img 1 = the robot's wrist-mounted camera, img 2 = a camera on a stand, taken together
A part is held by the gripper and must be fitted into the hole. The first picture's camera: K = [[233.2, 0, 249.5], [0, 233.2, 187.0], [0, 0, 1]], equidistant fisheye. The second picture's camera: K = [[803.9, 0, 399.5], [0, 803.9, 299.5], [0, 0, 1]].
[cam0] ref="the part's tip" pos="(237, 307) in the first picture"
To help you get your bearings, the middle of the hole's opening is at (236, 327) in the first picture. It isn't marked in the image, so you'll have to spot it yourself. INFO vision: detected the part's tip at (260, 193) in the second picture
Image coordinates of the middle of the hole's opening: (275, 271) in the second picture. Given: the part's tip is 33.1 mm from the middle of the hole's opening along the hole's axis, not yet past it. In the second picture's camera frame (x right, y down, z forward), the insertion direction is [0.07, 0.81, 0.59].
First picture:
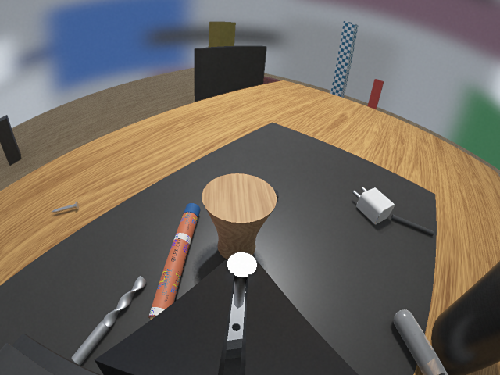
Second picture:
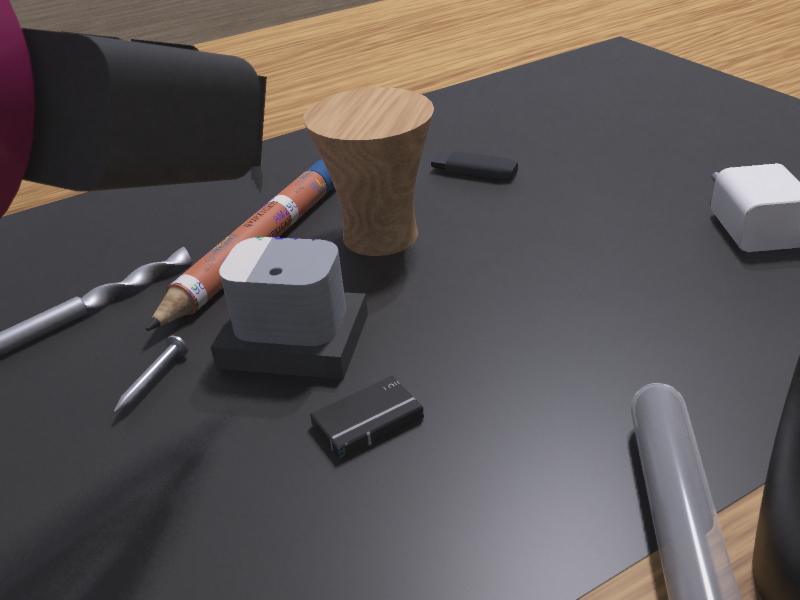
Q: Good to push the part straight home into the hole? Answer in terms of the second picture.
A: Yes. It's lined up and straight, so slide it straight in.
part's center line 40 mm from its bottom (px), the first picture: (242, 265)
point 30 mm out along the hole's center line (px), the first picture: (237, 310)
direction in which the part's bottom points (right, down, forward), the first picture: [-0.08, 0.78, 0.62]
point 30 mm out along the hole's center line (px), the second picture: (262, 201)
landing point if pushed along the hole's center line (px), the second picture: (275, 271)
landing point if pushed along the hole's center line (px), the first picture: (236, 327)
